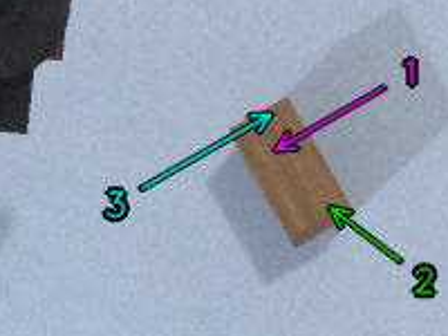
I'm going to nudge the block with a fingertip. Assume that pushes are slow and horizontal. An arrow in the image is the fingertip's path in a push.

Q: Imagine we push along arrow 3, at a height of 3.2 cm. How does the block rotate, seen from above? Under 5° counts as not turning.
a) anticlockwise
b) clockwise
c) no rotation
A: b
